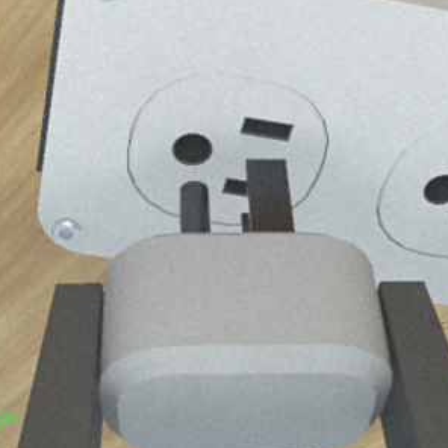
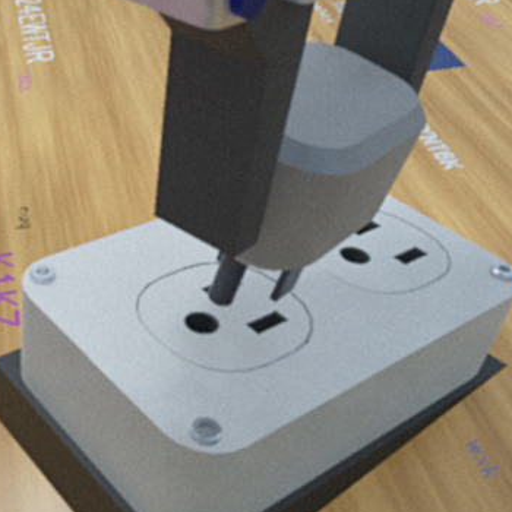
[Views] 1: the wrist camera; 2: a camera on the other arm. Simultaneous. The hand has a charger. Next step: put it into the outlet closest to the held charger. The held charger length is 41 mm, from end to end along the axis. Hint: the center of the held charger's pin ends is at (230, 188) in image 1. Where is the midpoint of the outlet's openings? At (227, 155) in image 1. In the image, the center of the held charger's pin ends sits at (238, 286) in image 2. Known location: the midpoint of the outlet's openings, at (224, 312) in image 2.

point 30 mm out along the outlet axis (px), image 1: (237, 284)
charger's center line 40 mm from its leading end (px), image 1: (245, 413)
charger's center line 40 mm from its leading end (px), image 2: (320, 93)
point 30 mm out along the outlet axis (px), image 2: (255, 173)
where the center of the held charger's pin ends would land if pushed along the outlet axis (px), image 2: (231, 315)
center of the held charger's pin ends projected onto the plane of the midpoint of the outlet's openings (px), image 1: (228, 161)
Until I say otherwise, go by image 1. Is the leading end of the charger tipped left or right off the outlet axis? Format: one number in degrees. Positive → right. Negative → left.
1
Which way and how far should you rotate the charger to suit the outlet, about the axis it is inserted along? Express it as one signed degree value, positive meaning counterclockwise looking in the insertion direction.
-11°
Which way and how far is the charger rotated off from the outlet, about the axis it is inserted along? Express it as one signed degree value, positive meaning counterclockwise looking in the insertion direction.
+11°
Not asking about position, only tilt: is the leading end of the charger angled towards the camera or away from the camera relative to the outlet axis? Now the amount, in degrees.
towards, 9°
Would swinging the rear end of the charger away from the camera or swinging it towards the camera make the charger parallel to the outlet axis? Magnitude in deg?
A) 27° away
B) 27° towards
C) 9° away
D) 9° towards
D
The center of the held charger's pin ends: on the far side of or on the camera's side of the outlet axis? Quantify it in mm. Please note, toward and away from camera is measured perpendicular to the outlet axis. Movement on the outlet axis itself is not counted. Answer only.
far side, 1.4 mm
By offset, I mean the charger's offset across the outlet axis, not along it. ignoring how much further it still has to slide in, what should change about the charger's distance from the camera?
make it closer
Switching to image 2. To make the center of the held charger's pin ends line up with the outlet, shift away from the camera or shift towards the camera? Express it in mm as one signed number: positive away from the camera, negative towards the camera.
0.4
